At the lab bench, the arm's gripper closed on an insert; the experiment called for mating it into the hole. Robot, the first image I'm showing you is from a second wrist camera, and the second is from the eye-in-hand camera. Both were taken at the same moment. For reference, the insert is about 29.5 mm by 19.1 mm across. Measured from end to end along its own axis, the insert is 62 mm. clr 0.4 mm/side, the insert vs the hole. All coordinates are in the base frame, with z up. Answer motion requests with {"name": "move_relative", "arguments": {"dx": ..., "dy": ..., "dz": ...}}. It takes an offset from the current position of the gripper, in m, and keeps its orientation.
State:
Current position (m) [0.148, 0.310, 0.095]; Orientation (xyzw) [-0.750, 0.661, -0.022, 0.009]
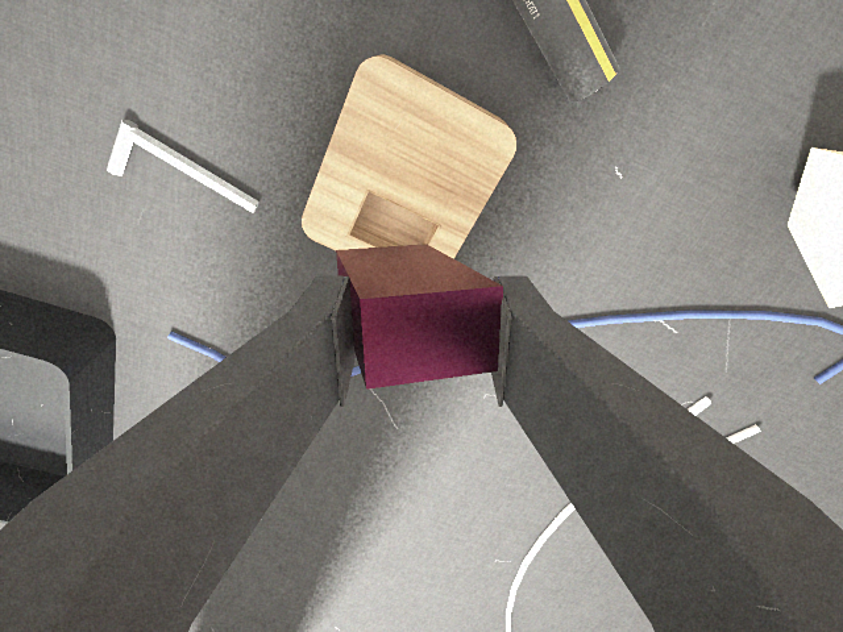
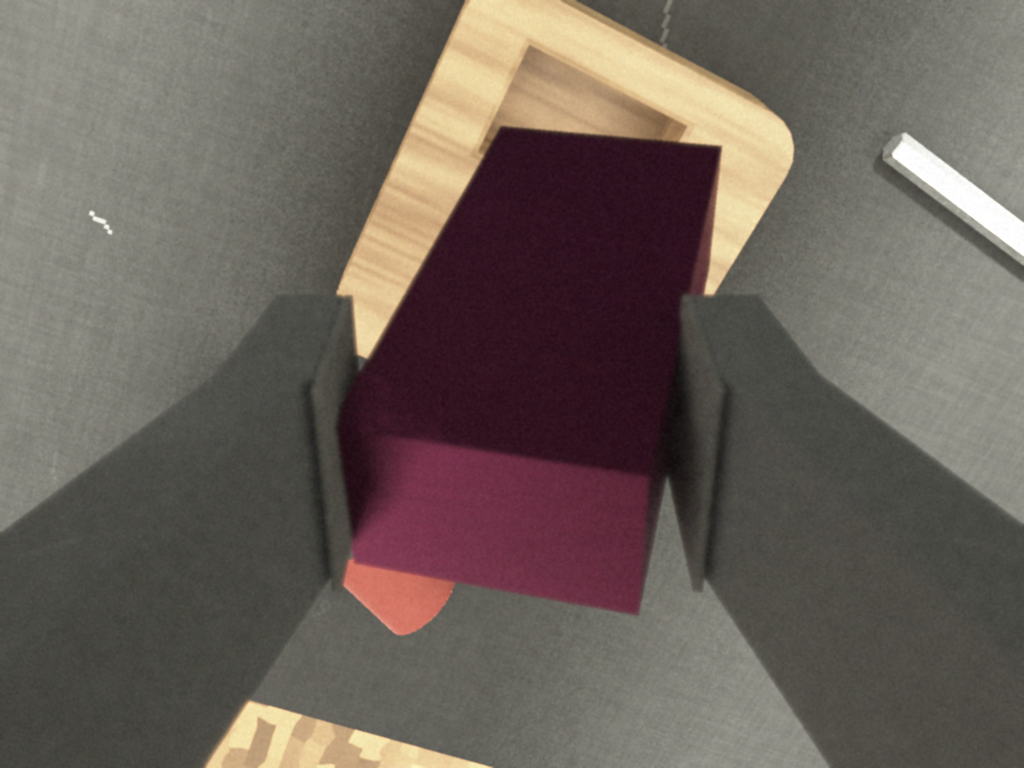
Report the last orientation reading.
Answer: [-0.750, 0.661, -0.022, 0.009]
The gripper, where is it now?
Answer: [0.148, 0.310, 0.095]
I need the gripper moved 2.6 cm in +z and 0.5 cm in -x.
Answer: {"name": "move_relative", "arguments": {"dx": -0.005, "dy": 0.000, "dz": 0.026}}
